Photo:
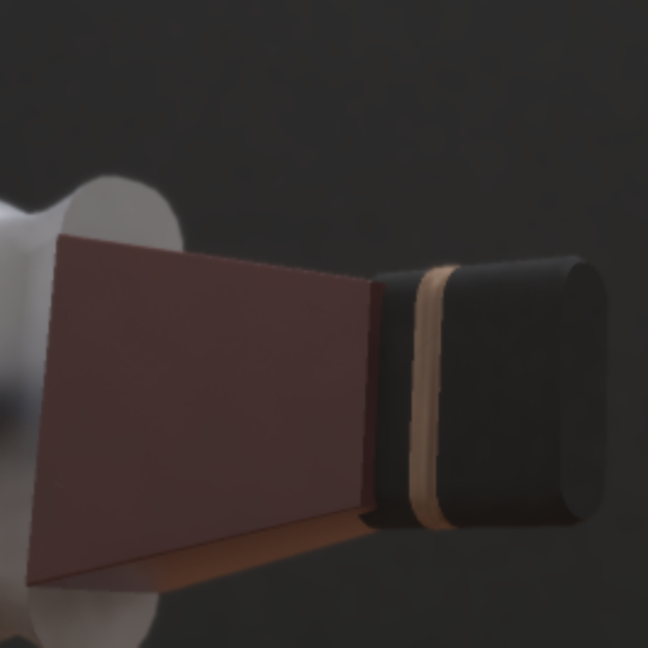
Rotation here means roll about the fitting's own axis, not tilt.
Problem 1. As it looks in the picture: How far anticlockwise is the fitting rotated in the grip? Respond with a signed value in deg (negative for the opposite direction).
-5

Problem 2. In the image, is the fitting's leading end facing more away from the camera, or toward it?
Toward
